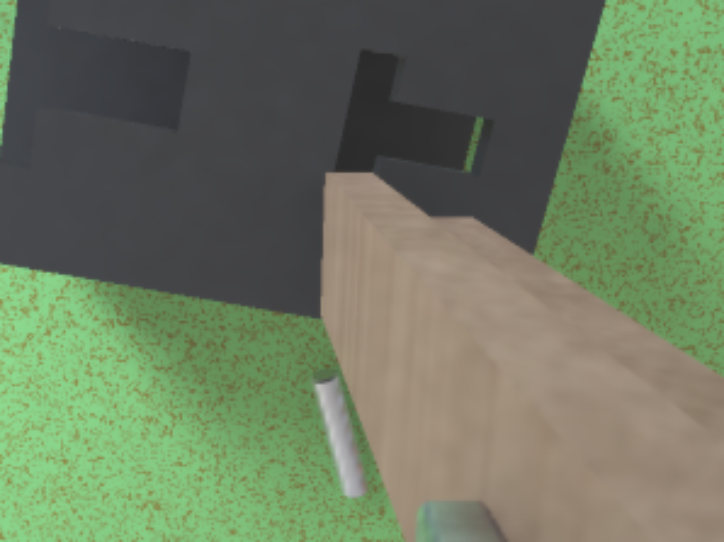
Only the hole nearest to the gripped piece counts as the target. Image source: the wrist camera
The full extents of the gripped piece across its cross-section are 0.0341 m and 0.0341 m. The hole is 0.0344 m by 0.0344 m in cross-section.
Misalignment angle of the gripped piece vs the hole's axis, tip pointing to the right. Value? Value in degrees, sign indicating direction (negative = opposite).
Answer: 0
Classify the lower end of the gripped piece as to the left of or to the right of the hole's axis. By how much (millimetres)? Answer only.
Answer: Left, 5.1 mm
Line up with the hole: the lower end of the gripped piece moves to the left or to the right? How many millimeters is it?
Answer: Right, 5.1 mm
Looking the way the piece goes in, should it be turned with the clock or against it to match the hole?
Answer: With it
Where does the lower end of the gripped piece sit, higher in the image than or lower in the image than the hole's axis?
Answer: Lower
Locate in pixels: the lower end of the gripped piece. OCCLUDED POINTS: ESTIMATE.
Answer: [395, 244]
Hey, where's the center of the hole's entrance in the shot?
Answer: [416, 135]
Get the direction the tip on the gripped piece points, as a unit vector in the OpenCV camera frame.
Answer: [0.01, -0.22, 0.98]
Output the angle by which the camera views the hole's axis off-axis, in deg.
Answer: 16 degrees
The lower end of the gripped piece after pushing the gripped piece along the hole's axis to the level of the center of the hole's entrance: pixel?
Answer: [389, 237]
